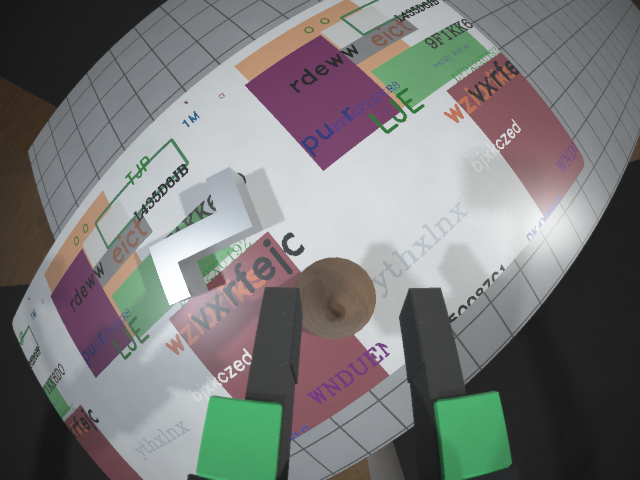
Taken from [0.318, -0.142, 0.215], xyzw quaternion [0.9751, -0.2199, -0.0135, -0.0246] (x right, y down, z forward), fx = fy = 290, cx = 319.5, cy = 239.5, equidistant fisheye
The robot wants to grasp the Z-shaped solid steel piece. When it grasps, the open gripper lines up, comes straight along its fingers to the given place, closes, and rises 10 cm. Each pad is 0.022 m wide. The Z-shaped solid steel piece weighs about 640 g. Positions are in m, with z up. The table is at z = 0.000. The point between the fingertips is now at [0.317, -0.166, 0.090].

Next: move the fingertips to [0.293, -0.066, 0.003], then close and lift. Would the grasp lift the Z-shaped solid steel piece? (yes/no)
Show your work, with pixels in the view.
Open fingertips: [230, 177] and [287, 175]
Their height above the table: 0.003 m
Way in: a finger hits the Z-shaped solid steel piece at [213, 229].
Answer: no
